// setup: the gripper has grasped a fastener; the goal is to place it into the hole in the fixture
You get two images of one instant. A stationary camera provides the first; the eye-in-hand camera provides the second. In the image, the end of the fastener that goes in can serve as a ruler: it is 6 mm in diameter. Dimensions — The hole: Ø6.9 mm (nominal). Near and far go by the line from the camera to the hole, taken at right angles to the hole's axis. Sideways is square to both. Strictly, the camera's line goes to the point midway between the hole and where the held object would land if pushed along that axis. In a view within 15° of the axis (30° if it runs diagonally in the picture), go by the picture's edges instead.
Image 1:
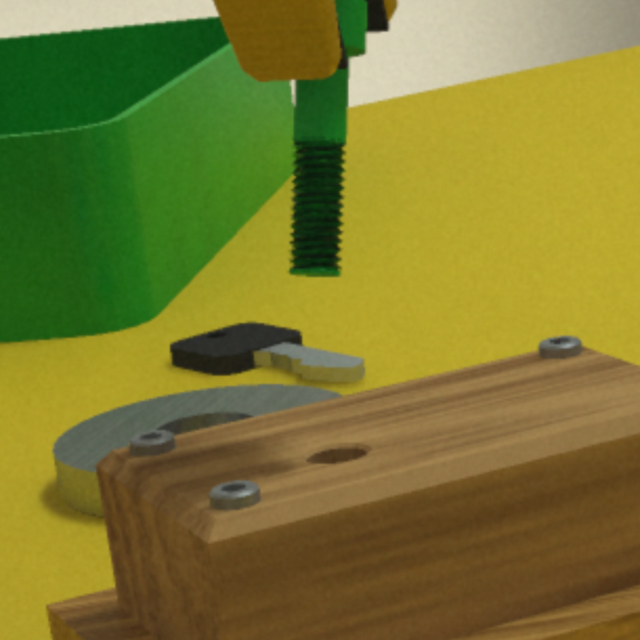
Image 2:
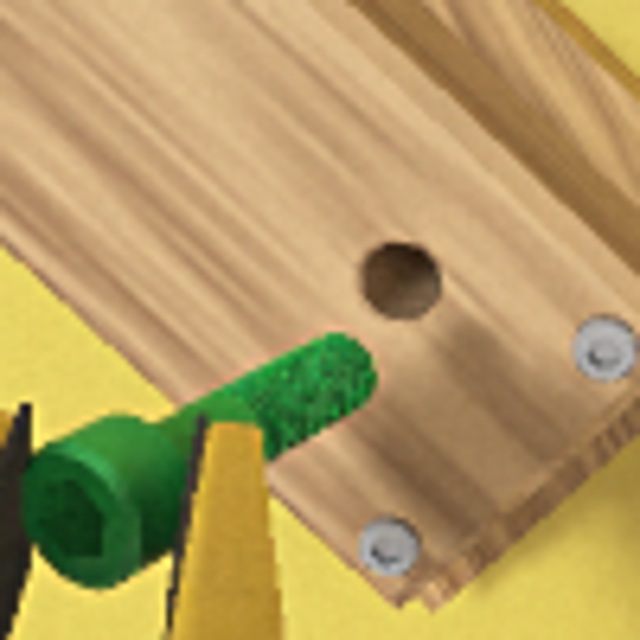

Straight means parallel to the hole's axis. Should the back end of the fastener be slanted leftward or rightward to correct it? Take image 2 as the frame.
It should be slanted rightward.
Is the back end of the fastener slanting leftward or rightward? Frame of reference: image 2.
It slants leftward.
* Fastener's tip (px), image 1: (314, 274)
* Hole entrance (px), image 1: (336, 453)
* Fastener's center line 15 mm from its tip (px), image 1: (319, 136)
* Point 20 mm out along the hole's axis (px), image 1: (313, 278)
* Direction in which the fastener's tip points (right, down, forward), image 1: [-0.04, 1.00, 0.03]
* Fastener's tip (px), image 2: (342, 370)
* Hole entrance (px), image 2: (400, 283)
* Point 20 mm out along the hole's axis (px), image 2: (349, 370)
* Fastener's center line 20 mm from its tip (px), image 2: (175, 463)
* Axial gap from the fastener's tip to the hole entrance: 20.2 mm
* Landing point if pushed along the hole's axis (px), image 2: (395, 283)
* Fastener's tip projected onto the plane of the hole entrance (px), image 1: (337, 451)
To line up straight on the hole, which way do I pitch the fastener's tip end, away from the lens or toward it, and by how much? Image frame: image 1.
Away from the lens, 17°
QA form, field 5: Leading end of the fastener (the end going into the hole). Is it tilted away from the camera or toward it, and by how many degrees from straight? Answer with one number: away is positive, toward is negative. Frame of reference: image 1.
-17°
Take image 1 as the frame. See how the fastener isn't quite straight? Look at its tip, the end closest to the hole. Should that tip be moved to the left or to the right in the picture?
Right
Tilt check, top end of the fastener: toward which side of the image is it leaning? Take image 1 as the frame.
Right
